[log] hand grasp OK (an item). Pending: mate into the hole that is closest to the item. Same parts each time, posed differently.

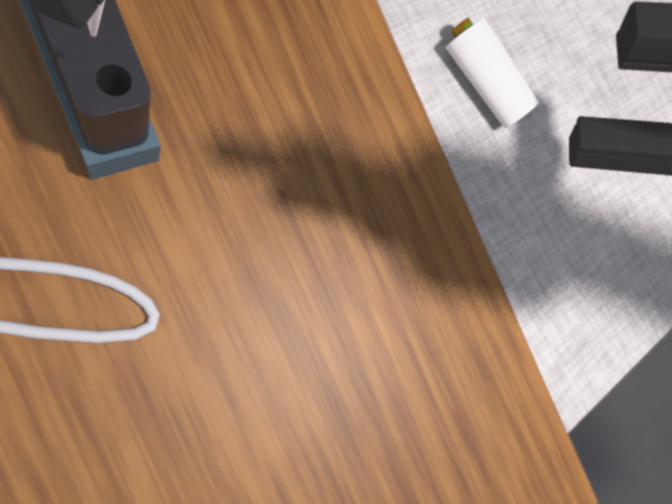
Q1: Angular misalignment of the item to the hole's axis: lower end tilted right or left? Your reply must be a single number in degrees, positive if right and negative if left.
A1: -2.6
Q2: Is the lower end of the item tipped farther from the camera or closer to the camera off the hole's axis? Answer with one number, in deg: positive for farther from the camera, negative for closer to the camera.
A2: 8.9
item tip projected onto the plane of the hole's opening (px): (99,71)

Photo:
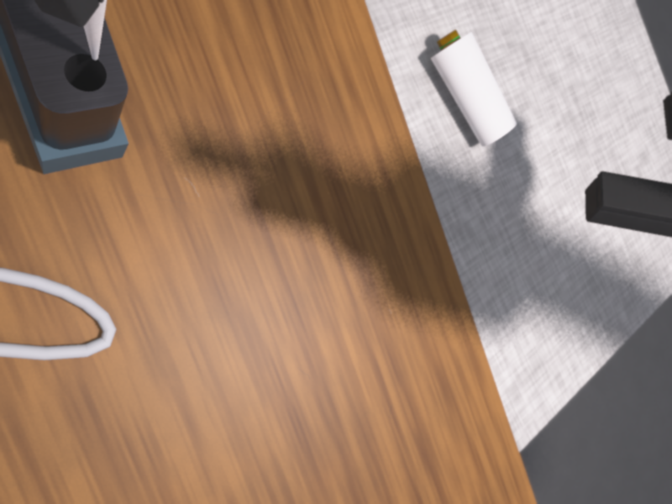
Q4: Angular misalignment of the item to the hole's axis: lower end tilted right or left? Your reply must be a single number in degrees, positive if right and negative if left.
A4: 4.9
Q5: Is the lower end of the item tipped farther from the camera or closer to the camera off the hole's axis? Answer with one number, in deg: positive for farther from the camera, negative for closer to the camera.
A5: -2.1
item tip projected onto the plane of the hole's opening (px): (94,60)
